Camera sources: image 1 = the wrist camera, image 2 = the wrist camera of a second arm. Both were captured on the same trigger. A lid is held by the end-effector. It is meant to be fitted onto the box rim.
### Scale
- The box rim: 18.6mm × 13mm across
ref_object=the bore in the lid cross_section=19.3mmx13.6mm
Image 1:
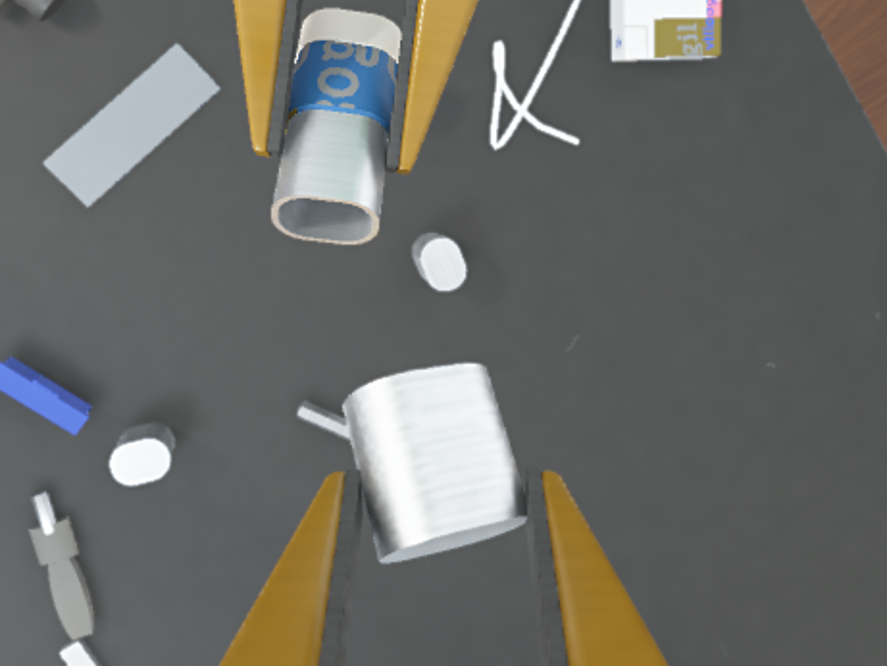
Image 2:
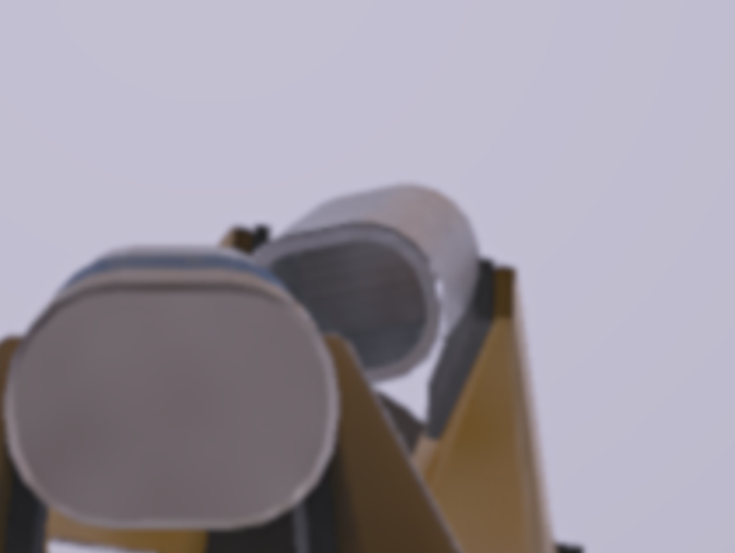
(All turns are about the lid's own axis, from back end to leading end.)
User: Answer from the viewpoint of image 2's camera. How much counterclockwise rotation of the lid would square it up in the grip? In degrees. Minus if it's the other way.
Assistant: -23
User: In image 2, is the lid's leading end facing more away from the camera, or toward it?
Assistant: toward
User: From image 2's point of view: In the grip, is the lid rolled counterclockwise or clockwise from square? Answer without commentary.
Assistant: counterclockwise
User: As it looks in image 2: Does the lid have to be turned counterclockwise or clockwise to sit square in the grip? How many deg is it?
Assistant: clockwise, 23°
